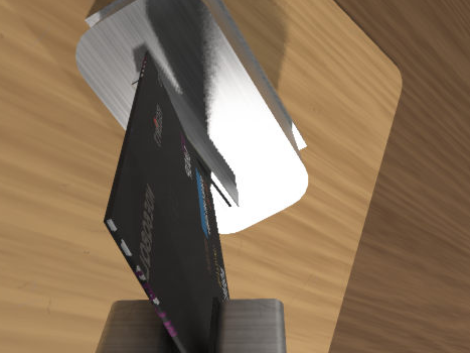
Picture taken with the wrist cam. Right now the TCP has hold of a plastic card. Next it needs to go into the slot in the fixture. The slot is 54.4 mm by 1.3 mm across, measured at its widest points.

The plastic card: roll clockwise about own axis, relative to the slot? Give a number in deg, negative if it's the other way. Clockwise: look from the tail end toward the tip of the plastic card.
11
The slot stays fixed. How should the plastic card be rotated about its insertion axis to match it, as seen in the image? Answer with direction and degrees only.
counterclockwise 11 degrees
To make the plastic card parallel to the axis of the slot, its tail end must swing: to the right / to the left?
left
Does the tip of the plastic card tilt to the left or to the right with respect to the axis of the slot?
left
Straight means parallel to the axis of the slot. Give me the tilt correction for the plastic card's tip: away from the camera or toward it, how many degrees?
Toward the camera, 5°
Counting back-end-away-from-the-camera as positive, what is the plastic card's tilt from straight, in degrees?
-5 degrees
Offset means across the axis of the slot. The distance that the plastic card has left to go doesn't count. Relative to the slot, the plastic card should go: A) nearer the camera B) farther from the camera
B
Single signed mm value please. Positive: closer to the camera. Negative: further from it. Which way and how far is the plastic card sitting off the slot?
8.5
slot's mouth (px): (189, 150)
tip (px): (181, 128)
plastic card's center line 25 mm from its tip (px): (183, 164)
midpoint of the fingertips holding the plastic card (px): (200, 323)
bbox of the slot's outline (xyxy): [141, 86, 231, 205]
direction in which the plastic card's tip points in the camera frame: [-0.19, -0.35, 0.92]
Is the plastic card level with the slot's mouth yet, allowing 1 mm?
yes
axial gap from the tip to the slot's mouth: 0.9 mm
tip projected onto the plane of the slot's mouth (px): (181, 126)
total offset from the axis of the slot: 9.2 mm
